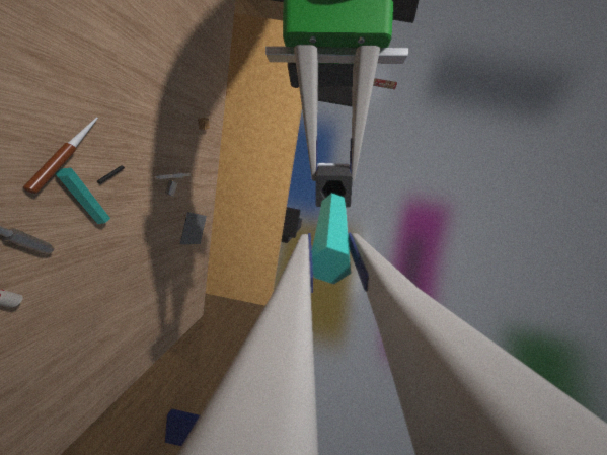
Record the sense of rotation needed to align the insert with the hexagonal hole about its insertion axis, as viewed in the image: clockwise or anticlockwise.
anticlockwise
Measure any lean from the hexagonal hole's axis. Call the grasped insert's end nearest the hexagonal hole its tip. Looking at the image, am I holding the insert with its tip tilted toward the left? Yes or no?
No
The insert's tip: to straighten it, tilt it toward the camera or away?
Toward, by 2°.
